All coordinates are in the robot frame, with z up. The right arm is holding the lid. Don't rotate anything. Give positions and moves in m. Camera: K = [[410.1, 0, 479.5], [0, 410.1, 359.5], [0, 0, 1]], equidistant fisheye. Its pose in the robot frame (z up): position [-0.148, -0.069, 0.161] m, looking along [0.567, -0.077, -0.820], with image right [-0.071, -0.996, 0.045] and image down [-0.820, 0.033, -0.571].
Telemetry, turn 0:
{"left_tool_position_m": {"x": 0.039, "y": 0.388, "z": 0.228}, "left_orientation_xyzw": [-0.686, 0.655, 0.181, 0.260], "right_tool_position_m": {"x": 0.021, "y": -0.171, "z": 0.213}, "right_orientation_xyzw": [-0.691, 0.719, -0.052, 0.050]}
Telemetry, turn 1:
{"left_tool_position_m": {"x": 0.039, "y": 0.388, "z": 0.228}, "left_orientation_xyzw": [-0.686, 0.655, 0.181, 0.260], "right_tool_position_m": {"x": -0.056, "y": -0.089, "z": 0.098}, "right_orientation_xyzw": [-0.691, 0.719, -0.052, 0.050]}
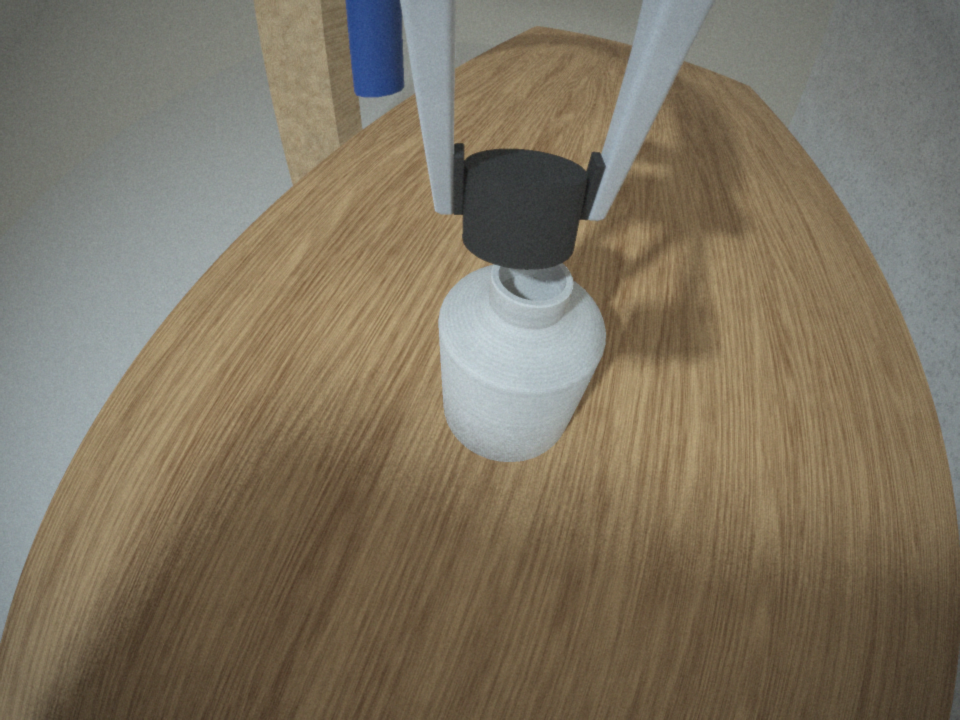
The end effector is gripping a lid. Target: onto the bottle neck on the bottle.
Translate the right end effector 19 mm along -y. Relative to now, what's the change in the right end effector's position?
{"x": 0.000, "y": -0.019, "z": 0.000}
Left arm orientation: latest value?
[-0.686, 0.655, 0.181, 0.260]
